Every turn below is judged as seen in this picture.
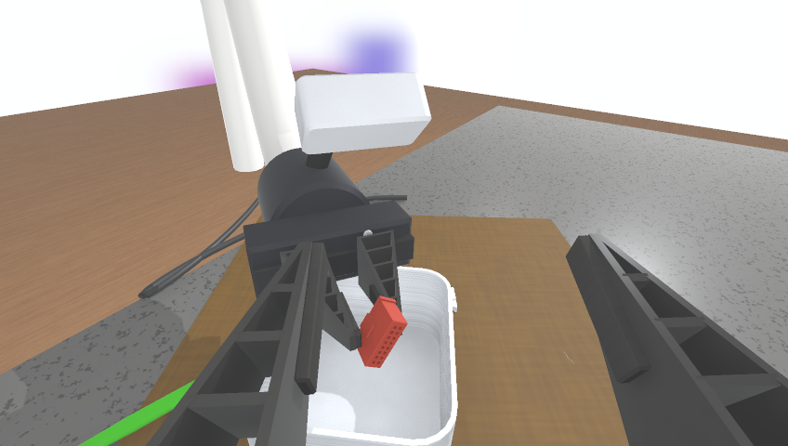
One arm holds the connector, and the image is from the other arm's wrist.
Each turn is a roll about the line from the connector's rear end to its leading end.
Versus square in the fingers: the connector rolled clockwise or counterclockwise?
Clockwise
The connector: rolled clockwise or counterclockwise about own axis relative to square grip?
Clockwise
